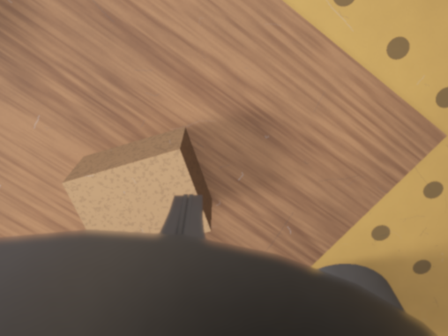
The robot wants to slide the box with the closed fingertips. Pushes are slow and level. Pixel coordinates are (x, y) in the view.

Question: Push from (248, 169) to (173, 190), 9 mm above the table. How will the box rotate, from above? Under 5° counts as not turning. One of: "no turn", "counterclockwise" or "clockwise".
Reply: clockwise
